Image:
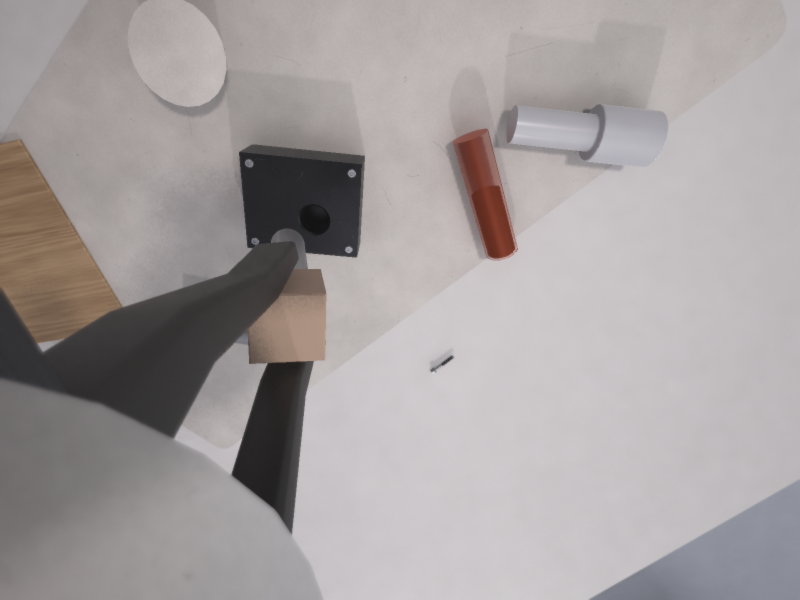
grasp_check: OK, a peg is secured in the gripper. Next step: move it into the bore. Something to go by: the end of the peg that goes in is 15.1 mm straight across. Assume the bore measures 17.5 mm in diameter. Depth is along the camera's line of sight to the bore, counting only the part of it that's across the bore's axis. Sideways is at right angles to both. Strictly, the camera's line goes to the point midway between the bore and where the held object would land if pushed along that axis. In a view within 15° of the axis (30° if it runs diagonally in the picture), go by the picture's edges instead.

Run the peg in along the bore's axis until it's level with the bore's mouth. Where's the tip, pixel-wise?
(312, 204)
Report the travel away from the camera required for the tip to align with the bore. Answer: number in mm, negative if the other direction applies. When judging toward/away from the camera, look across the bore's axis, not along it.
+8
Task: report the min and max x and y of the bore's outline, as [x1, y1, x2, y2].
[299, 206, 328, 233]
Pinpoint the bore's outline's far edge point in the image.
(307, 231)
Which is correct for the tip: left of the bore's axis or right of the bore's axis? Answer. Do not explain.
left
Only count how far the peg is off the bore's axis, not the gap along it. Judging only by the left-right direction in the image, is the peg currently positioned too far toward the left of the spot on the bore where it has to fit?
Yes
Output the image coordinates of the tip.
(287, 243)
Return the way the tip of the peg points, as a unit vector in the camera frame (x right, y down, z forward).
[-0.24, -0.36, 0.90]
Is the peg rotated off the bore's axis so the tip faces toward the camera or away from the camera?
away
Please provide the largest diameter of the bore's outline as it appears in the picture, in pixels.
30 px
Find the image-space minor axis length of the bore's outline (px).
26 px
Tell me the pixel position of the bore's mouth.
(314, 220)
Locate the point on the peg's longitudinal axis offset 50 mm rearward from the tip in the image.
(287, 277)
